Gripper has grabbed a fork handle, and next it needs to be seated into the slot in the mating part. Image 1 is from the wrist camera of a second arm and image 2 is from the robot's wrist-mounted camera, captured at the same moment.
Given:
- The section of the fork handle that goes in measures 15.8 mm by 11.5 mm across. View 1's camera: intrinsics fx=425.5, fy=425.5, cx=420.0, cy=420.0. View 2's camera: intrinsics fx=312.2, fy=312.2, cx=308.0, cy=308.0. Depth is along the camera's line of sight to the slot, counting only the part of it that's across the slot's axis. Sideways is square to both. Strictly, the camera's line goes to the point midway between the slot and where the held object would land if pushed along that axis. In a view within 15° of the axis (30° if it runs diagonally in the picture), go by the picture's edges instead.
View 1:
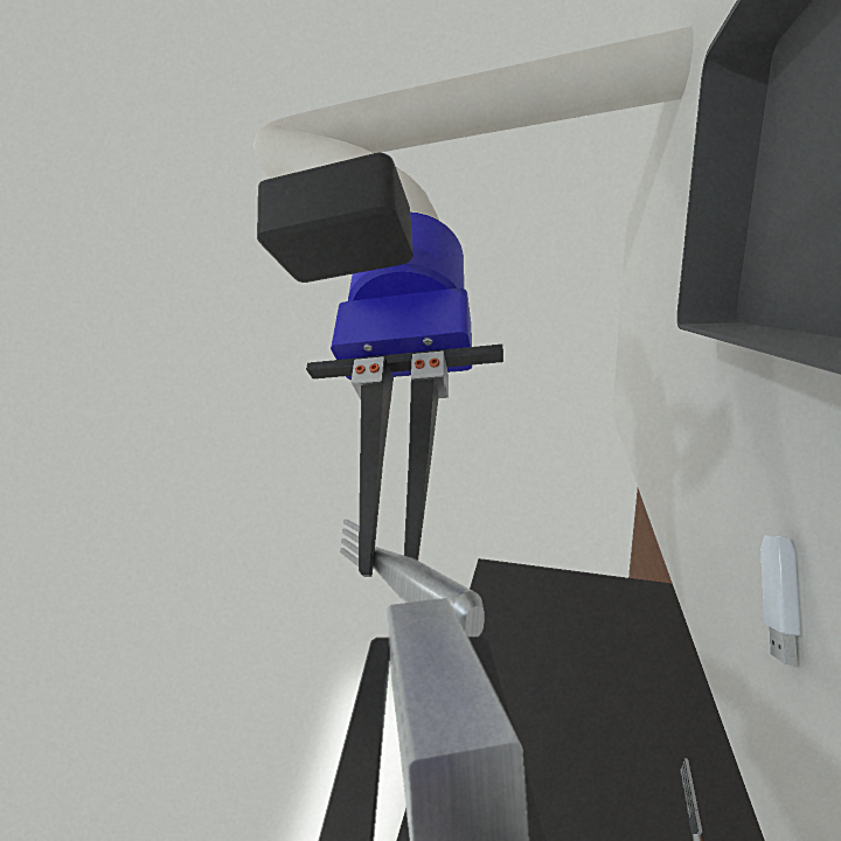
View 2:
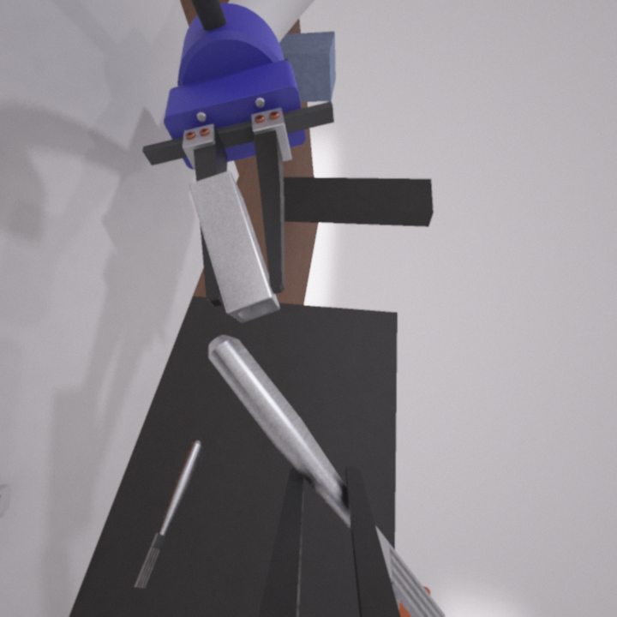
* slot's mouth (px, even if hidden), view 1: (420,640)
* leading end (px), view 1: (474,622)
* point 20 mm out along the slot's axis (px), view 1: (412,609)
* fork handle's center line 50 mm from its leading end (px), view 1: (402,574)
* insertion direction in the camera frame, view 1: [0.14, -0.01, -0.99]
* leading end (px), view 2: (218,340)
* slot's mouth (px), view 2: (255,311)
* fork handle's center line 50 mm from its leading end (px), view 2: (299,446)
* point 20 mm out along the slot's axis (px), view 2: (270,359)
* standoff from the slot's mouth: 6.3 mm
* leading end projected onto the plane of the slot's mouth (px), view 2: (213,325)
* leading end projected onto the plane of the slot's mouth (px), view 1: (480,632)
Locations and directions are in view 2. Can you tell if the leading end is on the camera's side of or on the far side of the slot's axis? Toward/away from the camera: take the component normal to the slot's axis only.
far side
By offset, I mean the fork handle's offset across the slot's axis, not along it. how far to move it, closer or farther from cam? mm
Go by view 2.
closer, 3.7 mm
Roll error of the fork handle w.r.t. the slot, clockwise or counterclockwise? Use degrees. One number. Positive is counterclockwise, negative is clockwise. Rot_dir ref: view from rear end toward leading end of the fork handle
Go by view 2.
10
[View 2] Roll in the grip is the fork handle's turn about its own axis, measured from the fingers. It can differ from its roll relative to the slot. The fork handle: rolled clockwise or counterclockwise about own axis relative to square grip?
counterclockwise
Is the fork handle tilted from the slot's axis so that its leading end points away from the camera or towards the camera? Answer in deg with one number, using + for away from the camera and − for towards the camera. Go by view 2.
5
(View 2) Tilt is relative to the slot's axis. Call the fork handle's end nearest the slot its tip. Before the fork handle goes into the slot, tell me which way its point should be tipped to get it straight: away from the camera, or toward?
Toward
